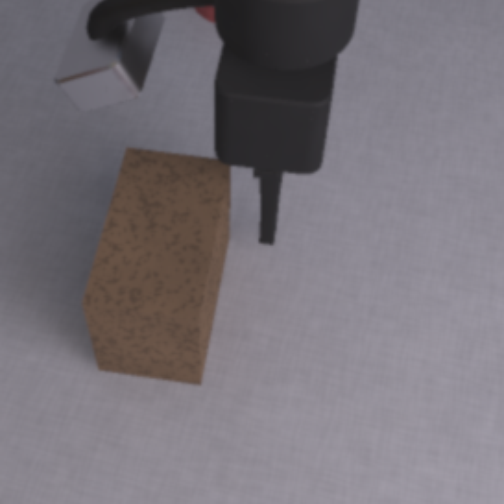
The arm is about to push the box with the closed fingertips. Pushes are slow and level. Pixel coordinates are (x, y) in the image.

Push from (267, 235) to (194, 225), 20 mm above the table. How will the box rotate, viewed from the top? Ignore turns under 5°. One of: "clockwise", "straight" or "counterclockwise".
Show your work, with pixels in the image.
In the image, it goes mostly left.
The center of mass is at (163, 266). Projected to the push's height, it's at (165, 283).
The push's line passes above the center of mass.
Pushing left, above the center of mass, turns it counterclockwise.
Answer: counterclockwise
